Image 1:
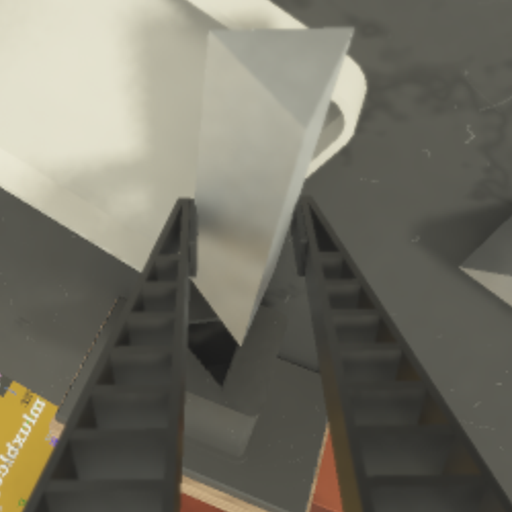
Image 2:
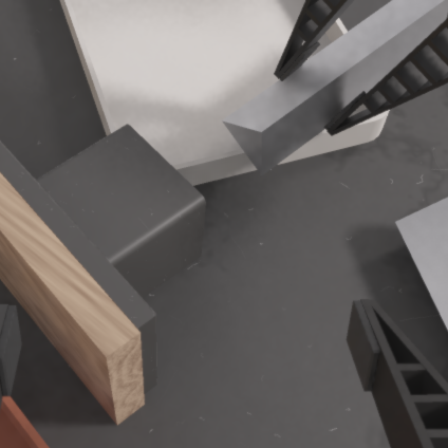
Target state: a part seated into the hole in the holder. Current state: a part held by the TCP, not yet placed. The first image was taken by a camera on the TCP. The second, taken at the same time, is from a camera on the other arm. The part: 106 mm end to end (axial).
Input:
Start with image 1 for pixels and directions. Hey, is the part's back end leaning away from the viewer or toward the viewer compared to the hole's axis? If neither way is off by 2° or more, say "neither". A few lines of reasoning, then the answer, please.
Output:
Leading end at x=234, y=295
50 mm back along its center line: x=253, y=215
If it were straight, that would be at x=256, y=199
The difference has a component of 16.0 px toward the viewer
At about 3.07 px/mm, that's 16.0 / 3.07 = 5.2 mm
Its back end leans asin(5.2 / 50) = 6° that way, so its leading end points away from the viewer
Final answer: Toward

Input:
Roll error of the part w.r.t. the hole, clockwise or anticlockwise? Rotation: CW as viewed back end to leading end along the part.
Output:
Clockwise

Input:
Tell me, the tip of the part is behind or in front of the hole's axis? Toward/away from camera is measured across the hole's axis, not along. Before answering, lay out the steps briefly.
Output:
Image 1: leading end at x=234, y=295, hole at x=214, y=341
Image 2: leading end at x=247, y=143, hole at x=164, y=192
Let g be the gap along the axis, d the offset away from image 1's camera, and s the offset to the right in image 1
s ≈ 3.6 mm
In image 1 it looks 14.9 mm out along the axis: 0.44 g + 0.9 d - 0.02 s = 14.9
In image 2 it looks 39.1 mm out along the axis: 0.93 g - 0.35 d + 0.13 s = 39.1
Solving: g = 40.4 mm, d = -3.1 mm
Final answer: In front
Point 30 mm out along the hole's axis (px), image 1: x=222, y=300
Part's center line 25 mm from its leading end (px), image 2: x=293, y=110
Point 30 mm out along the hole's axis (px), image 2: x=221, y=154
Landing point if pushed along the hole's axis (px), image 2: x=170, y=194
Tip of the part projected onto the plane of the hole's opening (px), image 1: x=222, y=351

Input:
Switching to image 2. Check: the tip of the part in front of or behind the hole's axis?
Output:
In front

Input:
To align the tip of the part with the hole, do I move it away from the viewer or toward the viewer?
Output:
Away
